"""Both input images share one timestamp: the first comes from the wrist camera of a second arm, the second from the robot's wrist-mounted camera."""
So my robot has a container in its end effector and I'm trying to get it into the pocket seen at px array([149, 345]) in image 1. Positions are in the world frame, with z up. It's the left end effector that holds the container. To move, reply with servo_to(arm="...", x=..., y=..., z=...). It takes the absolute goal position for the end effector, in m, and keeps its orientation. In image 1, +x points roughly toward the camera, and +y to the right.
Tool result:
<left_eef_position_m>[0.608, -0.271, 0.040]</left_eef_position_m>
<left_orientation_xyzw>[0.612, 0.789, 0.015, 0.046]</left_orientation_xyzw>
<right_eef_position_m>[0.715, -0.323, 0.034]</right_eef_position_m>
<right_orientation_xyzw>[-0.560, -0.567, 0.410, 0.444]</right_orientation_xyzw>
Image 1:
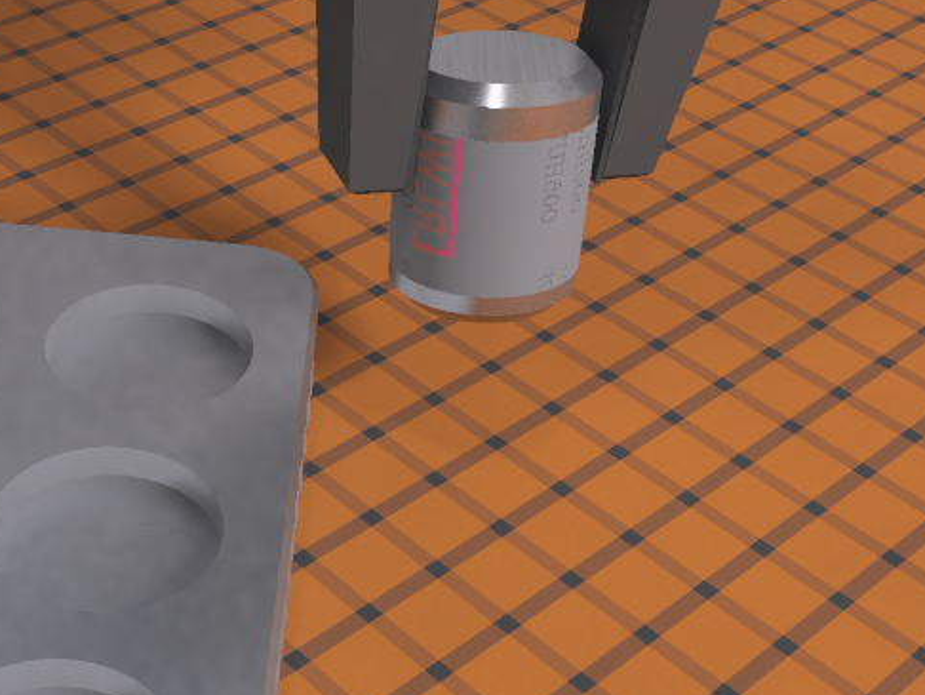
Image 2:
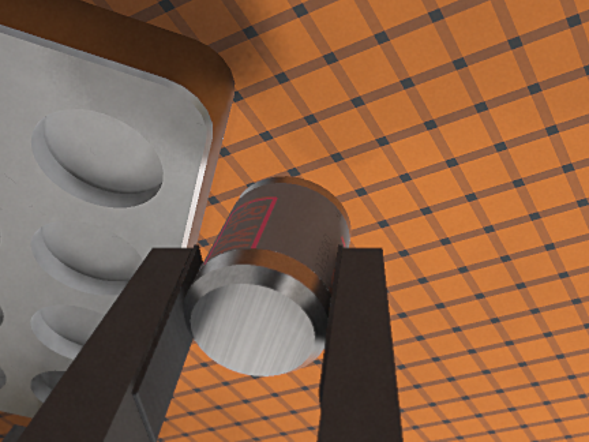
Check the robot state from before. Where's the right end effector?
[0.715, -0.323, 0.034]

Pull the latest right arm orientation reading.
[-0.560, -0.567, 0.410, 0.444]
